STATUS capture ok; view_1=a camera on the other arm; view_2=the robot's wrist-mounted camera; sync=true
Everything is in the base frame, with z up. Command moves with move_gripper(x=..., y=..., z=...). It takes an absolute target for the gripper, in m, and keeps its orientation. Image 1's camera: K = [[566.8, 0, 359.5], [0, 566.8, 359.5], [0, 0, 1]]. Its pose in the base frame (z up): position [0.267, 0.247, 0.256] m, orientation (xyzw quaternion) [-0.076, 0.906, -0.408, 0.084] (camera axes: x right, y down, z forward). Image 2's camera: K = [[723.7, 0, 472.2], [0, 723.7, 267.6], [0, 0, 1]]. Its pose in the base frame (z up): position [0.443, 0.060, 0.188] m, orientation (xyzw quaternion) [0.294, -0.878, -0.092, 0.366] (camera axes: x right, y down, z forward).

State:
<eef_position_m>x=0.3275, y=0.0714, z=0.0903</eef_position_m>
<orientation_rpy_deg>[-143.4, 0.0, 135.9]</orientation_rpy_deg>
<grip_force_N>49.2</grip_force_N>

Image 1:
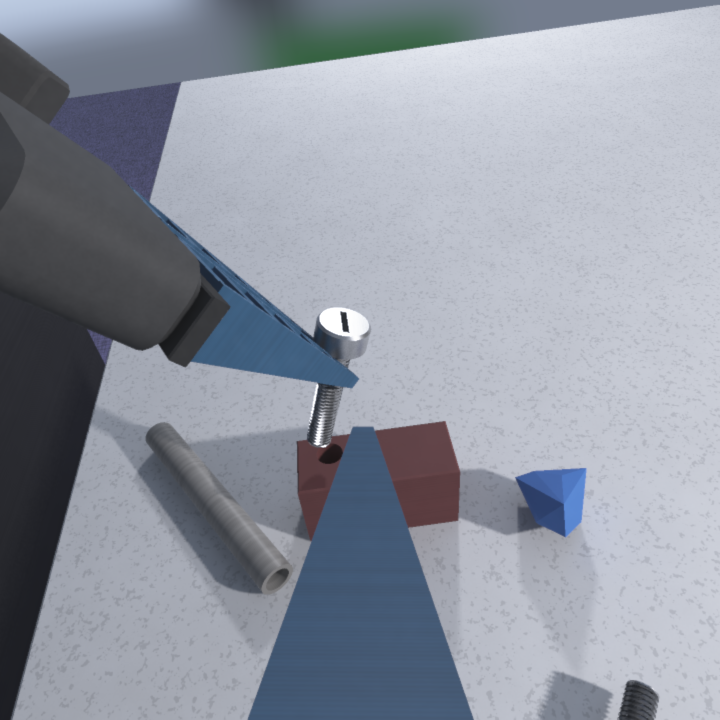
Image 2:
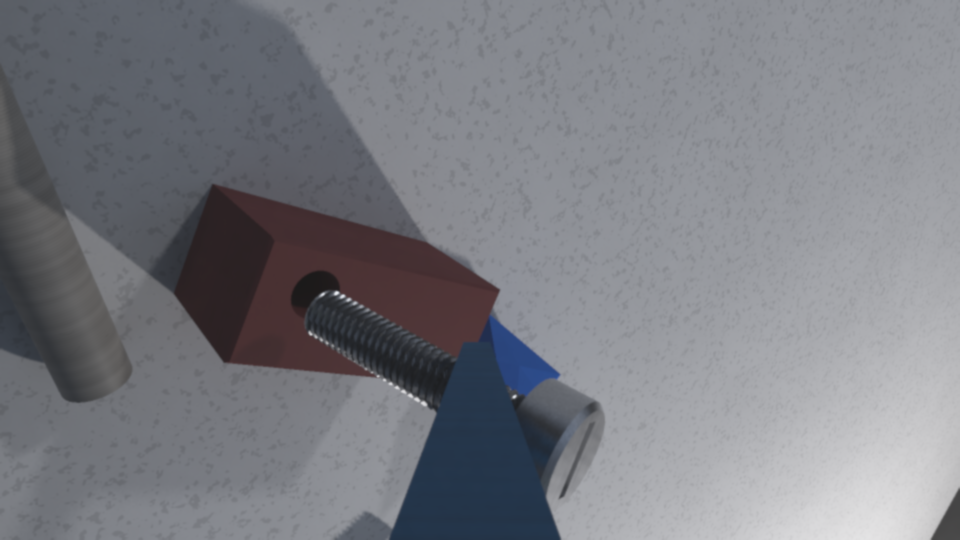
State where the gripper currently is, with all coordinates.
x=0.3275, y=0.0714, z=0.0903
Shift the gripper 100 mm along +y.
move_gripper(x=0.3275, y=0.1714, z=0.0903)
